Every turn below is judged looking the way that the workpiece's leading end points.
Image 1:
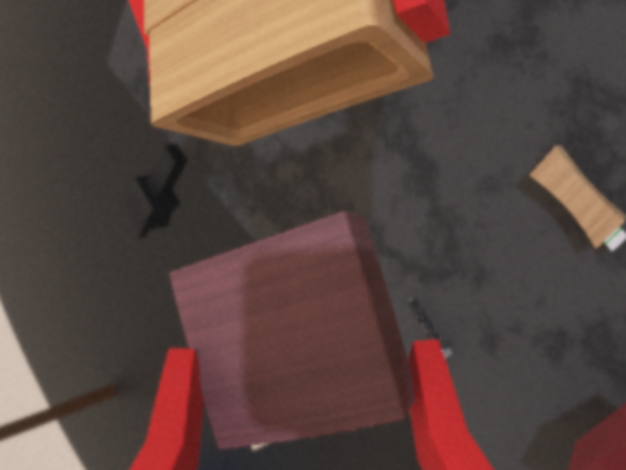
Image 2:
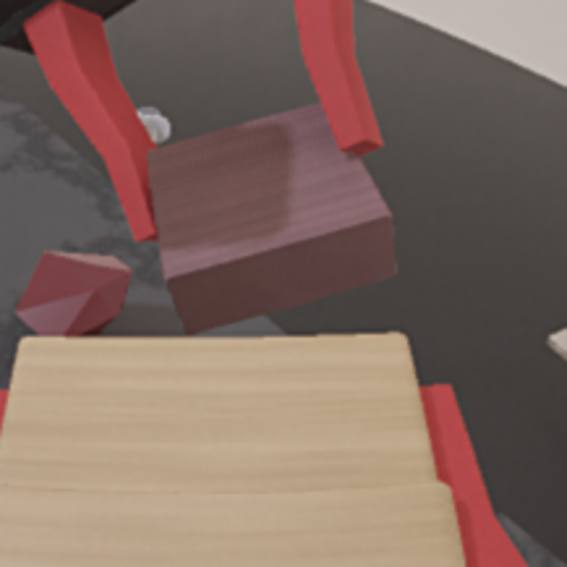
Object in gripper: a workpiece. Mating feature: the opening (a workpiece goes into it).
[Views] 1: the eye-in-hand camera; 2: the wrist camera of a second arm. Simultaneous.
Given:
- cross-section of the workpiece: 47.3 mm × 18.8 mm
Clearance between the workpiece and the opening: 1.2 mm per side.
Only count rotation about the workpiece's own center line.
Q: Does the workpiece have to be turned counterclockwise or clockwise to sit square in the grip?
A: Clockwise

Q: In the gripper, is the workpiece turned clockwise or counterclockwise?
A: Counterclockwise
